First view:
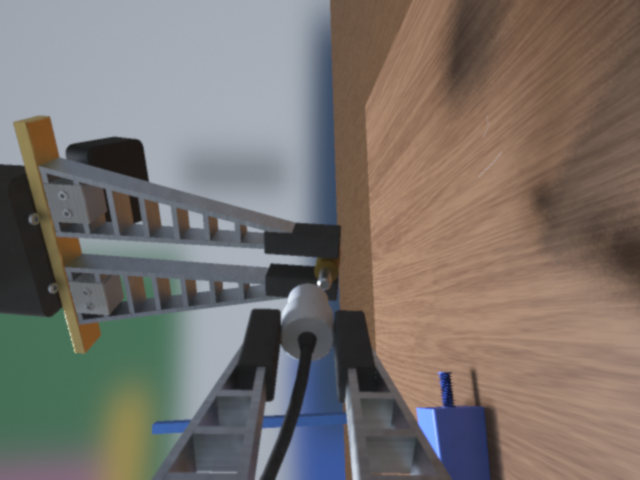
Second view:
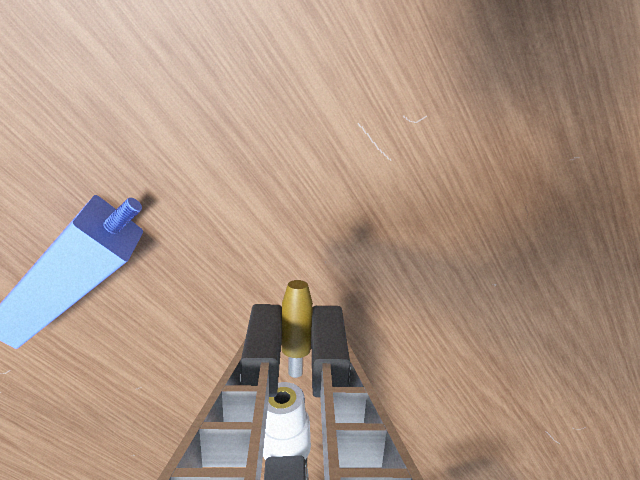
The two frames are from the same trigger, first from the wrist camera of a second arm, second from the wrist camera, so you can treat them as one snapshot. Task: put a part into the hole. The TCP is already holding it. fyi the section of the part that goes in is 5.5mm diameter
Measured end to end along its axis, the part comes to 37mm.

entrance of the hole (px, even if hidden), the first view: [308, 301]
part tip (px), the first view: [324, 285]
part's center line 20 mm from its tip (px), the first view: [328, 262]
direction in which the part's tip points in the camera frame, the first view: [-0.09, 0.44, -0.89]
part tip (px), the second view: [295, 374]
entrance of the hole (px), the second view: [282, 397]
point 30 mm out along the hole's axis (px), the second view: [276, 331]
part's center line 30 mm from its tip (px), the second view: [297, 302]
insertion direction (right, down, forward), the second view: [0.02, 0.87, 0.49]
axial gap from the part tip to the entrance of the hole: 4.8 mm
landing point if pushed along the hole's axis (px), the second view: [296, 383]
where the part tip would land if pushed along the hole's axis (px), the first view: [324, 290]
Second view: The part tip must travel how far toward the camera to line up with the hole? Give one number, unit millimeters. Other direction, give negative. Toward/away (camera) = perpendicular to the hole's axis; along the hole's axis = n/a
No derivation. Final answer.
5.9
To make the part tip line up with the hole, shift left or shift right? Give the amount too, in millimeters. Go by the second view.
left, 5.4 mm
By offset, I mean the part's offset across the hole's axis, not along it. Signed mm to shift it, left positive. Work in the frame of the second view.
5.4 mm
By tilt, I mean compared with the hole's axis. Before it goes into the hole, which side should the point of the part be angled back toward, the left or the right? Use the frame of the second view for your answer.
It should be angled back toward the right.
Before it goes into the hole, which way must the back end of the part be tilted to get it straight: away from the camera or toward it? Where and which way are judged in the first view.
The back end must be tilted 4° away from the camera.
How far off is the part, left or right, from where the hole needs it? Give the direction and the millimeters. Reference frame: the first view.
6.5 mm right
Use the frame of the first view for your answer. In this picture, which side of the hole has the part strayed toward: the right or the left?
It has strayed toward the right.
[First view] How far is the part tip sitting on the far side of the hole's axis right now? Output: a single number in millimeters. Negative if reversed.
-4.6
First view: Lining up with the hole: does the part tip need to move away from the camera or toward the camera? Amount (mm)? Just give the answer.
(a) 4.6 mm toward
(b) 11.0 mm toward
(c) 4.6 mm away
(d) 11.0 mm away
c
